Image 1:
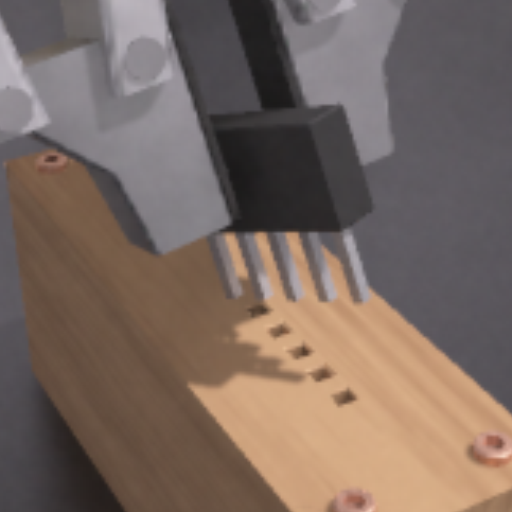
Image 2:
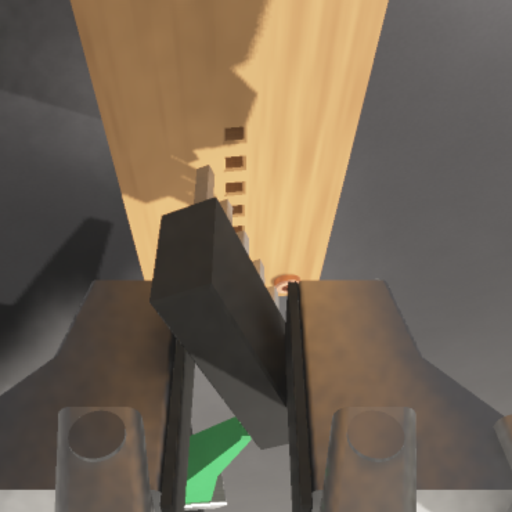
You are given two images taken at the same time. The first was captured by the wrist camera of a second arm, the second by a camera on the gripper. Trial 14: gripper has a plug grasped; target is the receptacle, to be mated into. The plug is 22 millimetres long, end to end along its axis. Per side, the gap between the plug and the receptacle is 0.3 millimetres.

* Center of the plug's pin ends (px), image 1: (295, 298)
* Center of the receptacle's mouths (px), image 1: (298, 350)
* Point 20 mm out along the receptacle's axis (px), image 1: (294, 205)
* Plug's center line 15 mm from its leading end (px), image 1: (258, 180)
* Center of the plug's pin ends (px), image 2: (241, 236)
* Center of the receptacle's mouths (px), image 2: (234, 188)
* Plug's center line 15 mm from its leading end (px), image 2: (240, 326)
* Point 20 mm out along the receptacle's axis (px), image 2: (254, 331)
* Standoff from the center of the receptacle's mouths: 7.3 mm
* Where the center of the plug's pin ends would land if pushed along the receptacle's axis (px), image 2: (234, 187)
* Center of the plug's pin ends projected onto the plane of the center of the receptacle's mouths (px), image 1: (297, 349)
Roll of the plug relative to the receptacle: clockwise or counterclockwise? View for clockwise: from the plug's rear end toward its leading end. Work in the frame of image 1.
Counterclockwise
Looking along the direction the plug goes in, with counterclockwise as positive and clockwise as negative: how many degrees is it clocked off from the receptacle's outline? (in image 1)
23°
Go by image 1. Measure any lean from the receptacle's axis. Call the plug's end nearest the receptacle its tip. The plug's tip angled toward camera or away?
toward
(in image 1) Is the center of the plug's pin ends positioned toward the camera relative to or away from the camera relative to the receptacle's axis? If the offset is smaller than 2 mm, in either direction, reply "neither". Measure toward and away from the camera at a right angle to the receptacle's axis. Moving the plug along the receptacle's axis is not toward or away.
neither
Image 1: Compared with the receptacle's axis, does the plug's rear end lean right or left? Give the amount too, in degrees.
15 deg left
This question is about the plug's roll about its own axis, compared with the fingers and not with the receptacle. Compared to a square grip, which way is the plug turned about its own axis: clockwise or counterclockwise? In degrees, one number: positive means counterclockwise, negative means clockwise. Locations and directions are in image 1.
23
